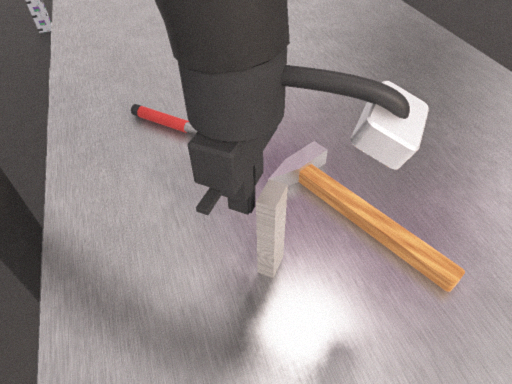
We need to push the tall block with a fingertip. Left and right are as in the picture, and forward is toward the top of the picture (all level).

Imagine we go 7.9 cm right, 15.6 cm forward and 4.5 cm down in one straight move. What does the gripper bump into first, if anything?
Nothing
